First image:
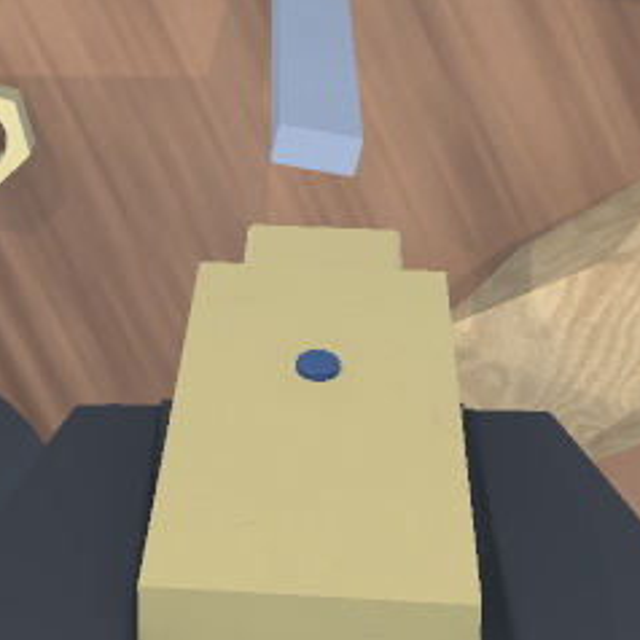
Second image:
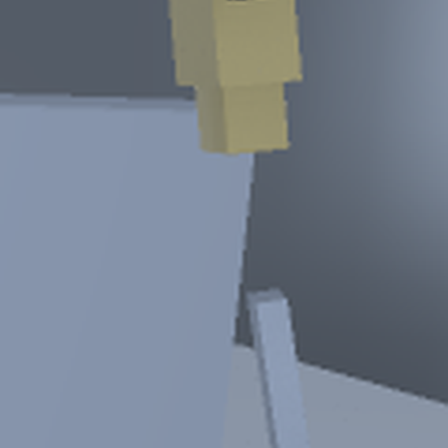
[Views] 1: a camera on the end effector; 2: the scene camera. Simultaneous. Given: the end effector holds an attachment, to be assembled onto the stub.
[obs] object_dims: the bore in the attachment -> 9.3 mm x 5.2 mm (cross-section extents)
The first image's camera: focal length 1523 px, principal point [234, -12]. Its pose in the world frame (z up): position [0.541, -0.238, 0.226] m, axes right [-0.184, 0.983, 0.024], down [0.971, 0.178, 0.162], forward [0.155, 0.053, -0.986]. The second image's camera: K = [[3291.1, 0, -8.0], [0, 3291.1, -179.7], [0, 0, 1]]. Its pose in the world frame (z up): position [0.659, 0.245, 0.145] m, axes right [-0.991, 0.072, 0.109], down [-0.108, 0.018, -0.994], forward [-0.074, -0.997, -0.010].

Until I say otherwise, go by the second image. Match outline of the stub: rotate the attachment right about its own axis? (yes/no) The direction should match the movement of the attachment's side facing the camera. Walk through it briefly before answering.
Across its leading end, its midline runs from [213, 153] to [274, 146]
Matched to the stub, that would run from [212, 153] to [276, 147]
So it's rolled about 11° right
=> no
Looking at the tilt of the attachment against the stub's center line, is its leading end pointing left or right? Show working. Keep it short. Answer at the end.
Leading end at [244, 150]
10 mm back along its center line: [238, 80]
If it were straight, that would be at [233, 80]
The difference has a component of 4.2 px right
At about 7.04 px/mm, that's 4.2 / 7.04 = 0.6 mm
Its tail end leans asin(0.6 / 10) = 3° that way, so its leading end points left
=> left
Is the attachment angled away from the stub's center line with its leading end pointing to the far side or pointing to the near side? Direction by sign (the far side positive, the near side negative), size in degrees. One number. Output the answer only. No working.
-4
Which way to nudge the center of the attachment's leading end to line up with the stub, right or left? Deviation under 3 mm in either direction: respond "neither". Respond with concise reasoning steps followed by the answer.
Leading end at [244, 150], stub at [266, 296]
Gap along the axis ≈ 21.1 mm
Pushed straight on, it lands at [266, 296]
Its miss has a component of 0.1 px left
Scale that way ≈ 7.03 px/mm
Offset = 0.1 / 7.03 = 0.0 mm
=> neither
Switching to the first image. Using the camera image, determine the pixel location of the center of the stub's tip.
[316, 150]
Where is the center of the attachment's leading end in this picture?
[322, 272]
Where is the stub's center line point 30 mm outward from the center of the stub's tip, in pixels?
[325, 333]
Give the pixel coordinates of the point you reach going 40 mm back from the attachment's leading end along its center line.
[309, 592]
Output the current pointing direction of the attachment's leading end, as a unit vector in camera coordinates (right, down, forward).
[0.08, -0.33, 0.94]
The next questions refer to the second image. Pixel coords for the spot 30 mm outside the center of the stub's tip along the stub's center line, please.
[235, 88]
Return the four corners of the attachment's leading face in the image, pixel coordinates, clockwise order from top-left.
[199, 151], [259, 145], [290, 148], [228, 155]
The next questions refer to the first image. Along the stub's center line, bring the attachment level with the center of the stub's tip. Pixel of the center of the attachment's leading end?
[317, 150]
